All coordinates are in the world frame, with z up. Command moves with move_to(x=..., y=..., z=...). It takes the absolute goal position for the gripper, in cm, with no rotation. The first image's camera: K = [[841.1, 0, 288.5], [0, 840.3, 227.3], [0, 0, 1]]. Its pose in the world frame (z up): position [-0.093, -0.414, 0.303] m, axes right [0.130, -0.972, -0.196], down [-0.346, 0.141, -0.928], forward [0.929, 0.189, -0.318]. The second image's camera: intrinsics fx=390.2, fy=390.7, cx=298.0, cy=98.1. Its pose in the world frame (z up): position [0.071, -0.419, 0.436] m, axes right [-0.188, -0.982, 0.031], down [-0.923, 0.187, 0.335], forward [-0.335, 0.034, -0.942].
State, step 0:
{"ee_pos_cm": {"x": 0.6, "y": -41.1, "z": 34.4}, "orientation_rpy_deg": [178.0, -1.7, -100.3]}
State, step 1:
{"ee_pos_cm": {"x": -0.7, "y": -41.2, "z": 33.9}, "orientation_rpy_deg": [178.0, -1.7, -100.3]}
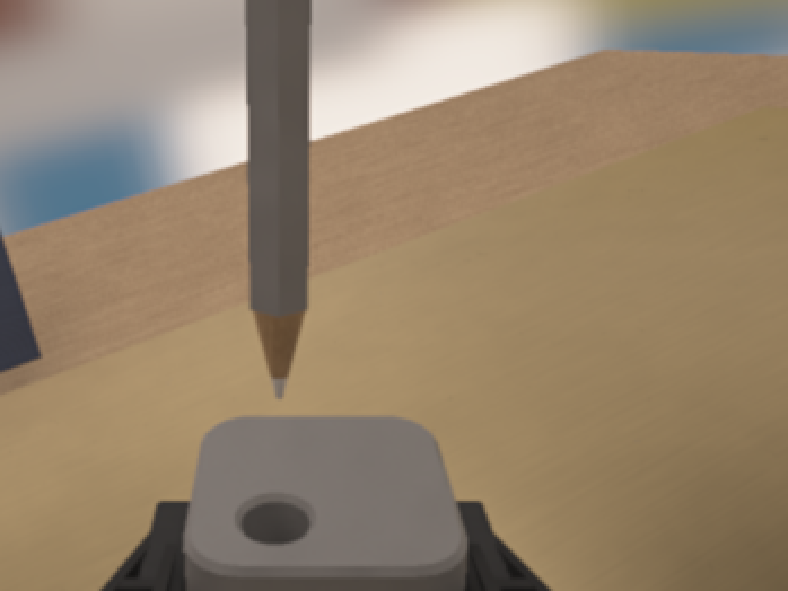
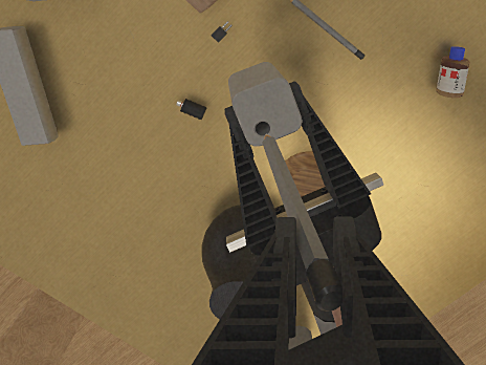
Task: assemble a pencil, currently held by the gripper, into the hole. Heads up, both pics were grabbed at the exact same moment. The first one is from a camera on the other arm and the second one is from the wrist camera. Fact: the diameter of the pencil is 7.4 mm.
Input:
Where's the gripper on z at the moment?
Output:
33.9 cm
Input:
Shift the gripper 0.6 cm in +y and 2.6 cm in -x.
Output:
move_to(x=-3.3, y=-40.6, z=33.9)
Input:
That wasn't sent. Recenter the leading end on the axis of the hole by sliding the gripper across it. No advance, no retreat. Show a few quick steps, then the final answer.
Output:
Now at {"x": -0.7, "y": -41.2, "z": 33.9}
Move by {"x": -0.2, "y": 0.0, "z": 0.0}
x: -0.7 - 0.2 = -0.9
y: -41.2 + 0.0 = -41.2
z: 33.9 + 0.0 = 33.9
Final answer: move_to(x=-0.9, y=-41.2, z=33.9)
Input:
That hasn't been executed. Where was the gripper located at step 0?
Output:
{"x": 0.6, "y": -41.1, "z": 34.4}
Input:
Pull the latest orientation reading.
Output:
[178.0, -1.7, -100.3]
